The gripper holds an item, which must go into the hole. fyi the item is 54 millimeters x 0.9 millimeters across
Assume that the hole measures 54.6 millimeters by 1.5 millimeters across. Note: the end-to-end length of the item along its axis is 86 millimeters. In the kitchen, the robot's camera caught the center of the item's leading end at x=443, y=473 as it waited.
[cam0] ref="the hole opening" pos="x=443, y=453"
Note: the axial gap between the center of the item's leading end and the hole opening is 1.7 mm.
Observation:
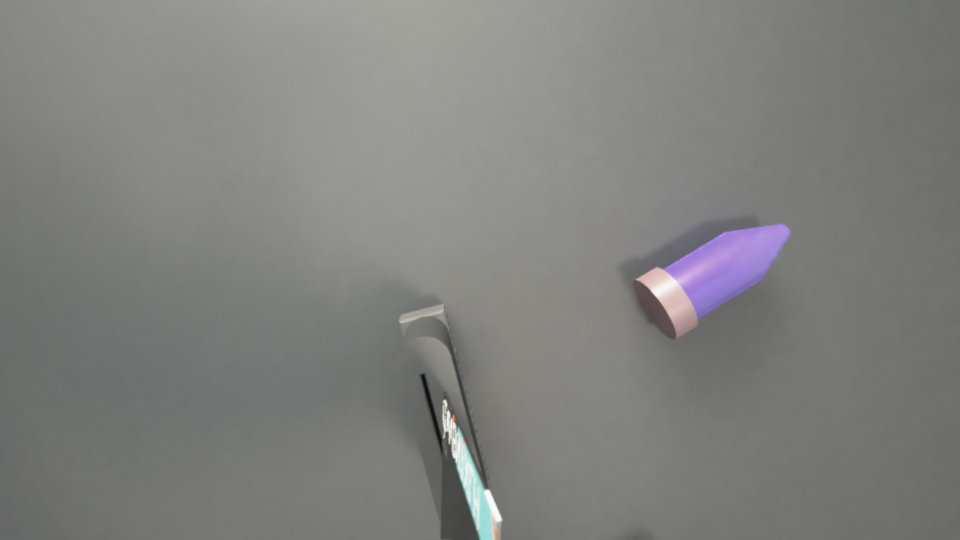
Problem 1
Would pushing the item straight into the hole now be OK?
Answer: No. Swing the item's back end 5.4° left and 3.1° away from the camera, pivoting on its tip. Roll it 15.9° counterclockwise, as seen from its back end. Shift the item 6.0 mm towards the camera. Then slide it straight in.
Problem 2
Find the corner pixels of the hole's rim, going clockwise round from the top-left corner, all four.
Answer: x=421, y=378, x=425, y=376, x=465, y=525, x=460, y=527
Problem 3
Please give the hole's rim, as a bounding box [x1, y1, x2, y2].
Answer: [421, 376, 465, 527]
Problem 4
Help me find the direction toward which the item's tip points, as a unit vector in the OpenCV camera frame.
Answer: [-0.17, -0.02, 0.99]
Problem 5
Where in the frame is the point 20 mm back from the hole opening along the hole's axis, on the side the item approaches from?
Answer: x=444, y=482
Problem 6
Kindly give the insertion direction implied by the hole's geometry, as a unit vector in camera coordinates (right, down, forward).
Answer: [-0.08, -0.08, 0.99]
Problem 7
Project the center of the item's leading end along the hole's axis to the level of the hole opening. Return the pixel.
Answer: x=443, y=470
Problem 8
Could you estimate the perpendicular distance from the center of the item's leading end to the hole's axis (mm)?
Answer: 6.0 mm
